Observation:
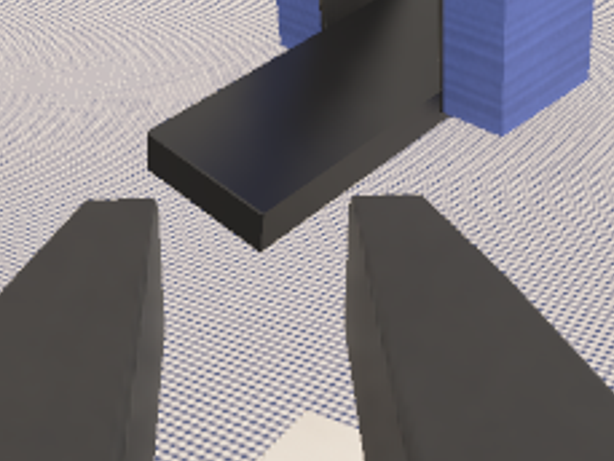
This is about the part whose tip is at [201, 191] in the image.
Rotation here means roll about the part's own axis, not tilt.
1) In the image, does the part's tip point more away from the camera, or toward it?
Toward
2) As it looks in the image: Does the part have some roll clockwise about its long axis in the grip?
Yes
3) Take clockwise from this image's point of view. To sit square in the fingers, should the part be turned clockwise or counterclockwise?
Counterclockwise
